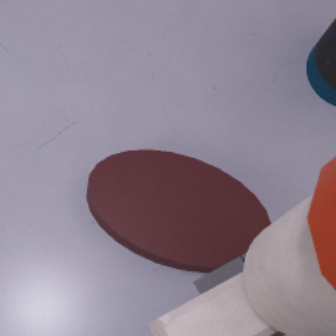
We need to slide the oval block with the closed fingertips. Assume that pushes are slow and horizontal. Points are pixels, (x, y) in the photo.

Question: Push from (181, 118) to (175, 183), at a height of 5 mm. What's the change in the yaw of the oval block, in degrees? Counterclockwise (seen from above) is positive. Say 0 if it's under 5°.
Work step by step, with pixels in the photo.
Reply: In the photo, it goes mostly down.
The center of mass is at (175, 211).
The push's line passes through the center of mass.
Pushing down, through the center of mass, slides it with almost no turn.
Answer: 0
